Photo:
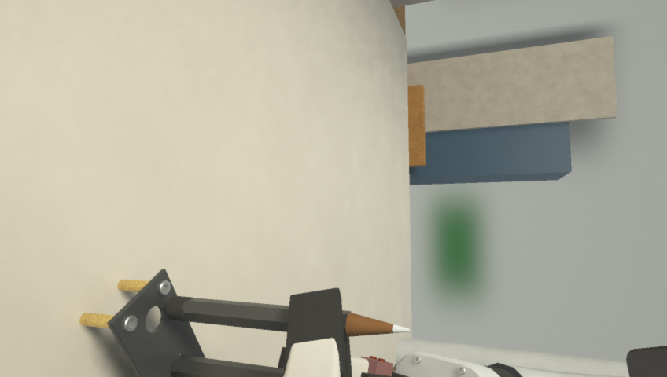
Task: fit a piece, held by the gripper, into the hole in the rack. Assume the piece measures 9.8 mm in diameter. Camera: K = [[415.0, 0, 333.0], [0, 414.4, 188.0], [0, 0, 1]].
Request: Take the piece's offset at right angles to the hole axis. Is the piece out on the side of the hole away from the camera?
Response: Yes
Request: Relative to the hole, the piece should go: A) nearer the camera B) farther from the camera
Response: A
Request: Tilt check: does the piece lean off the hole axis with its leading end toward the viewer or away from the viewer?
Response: Toward
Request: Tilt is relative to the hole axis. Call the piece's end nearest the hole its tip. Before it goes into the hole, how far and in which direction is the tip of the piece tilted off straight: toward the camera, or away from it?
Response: 2.0° toward the camera
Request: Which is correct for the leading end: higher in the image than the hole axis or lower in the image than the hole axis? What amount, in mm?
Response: 5.1 mm higher
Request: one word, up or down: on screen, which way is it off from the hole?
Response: up
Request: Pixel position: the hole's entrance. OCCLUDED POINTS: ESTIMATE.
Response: (155, 319)
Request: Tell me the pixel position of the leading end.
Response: (171, 307)
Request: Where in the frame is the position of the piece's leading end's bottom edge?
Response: (169, 317)
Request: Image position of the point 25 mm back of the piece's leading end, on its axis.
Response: (223, 312)
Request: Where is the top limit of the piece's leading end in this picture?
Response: (173, 298)
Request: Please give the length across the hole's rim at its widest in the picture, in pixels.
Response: 28
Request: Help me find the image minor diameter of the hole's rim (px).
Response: 18
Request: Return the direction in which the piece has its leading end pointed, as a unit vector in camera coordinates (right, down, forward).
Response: [-0.95, 0.01, 0.32]
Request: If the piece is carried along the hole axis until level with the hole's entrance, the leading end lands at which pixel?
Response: (165, 307)
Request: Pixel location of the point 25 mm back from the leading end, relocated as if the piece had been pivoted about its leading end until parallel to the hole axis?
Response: (222, 312)
